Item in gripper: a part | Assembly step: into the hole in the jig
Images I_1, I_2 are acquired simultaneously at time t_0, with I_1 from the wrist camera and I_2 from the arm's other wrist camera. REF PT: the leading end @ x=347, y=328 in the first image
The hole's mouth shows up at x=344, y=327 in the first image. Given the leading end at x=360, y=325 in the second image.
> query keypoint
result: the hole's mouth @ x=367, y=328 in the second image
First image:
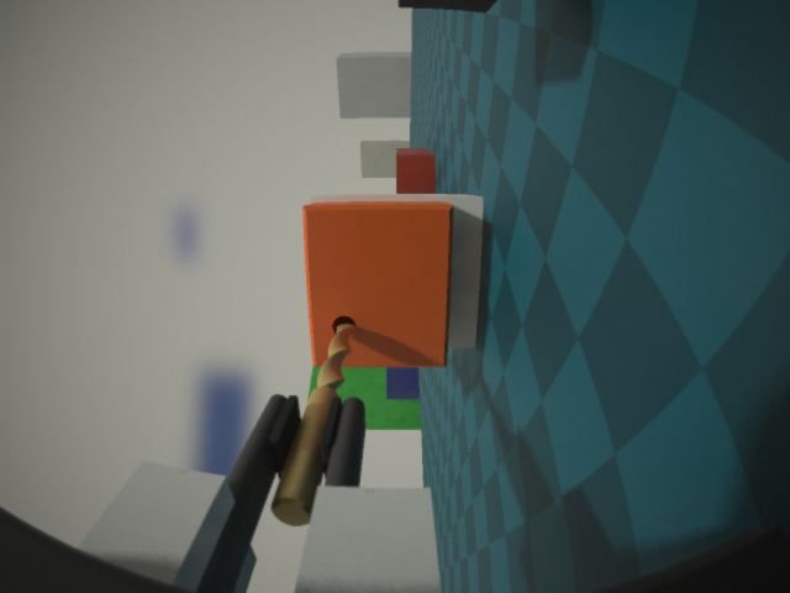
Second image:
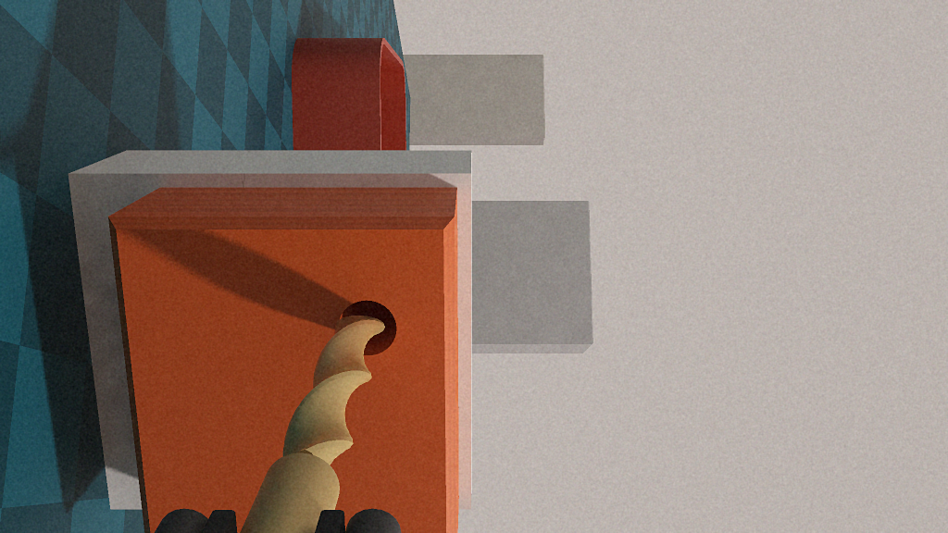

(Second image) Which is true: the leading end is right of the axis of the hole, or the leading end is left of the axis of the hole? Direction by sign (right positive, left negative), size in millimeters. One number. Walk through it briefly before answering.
Leading end at x=360, y=325, hole at x=367, y=328
Gap along the axis ≈ 0.2 mm
Pushed straight in, it lands at x=360, y=325
Its miss has a component of 7.5 px left
Scale that way ≈ 6.73 px/mm
Offset = 7.5 / 6.73 = 1.1 mm
=> -1.1

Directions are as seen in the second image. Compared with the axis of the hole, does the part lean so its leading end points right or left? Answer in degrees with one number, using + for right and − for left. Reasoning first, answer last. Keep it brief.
Leading end at x=360, y=325
50 mm back along its center line: x=295, y=504
If it were straight, that would be at x=295, y=504
The difference has a component of 0.0 px right
At about 10.57 px/mm, that's 0.0 / 10.57 = 0.0 mm
Its tail end leans asin(0.0 / 50) = 0° that way
=> 0
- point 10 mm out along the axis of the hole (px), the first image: x=340, y=338
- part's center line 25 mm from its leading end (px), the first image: x=337, y=360
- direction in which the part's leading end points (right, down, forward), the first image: [0.00, -0.29, 0.96]
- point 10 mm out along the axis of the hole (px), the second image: x=359, y=352
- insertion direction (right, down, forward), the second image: [0.00, -0.27, 0.96]
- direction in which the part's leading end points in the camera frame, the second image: [0.00, -0.27, 0.96]
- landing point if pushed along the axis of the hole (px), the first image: x=347, y=328
